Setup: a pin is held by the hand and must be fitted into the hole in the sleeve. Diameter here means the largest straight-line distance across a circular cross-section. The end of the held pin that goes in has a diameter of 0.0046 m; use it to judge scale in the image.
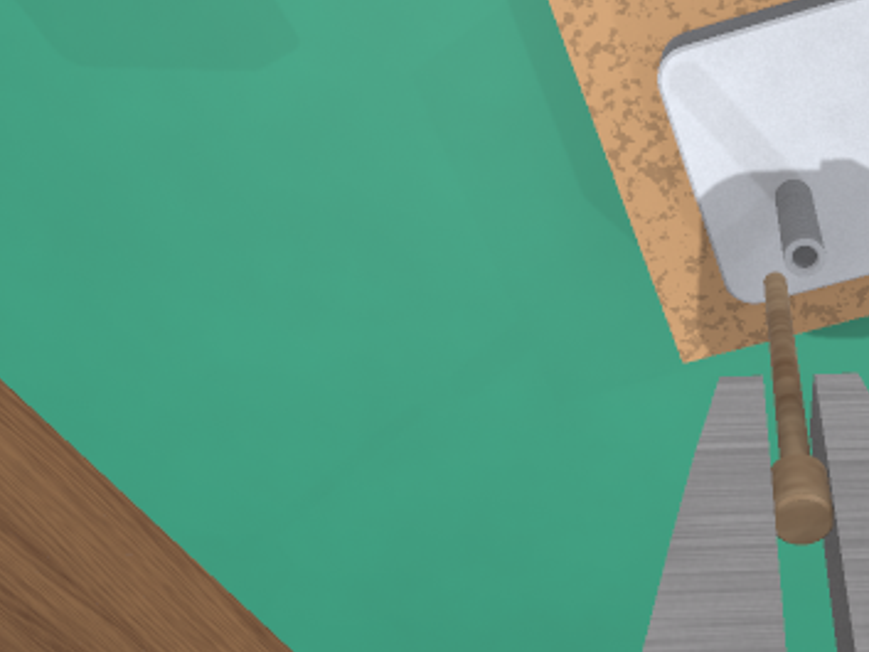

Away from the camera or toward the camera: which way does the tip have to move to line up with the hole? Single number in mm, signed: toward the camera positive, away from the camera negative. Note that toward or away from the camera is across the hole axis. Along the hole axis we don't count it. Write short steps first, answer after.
Tip at (775, 281), hole at (804, 258)
Gap along the axis ≈ 7.2 mm
Pushed straight in, it lands at (773, 265)
Its miss has a component of 2.7 px away from the camera
Scale that way ≈ 4.34 px/mm
Offset = 2.7 / 4.34 = 0.6 mm
Answer: 0.6
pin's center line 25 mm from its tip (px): (782, 348)
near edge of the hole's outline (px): (803, 246)
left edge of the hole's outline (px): (792, 259)
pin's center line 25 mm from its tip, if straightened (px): (782, 348)
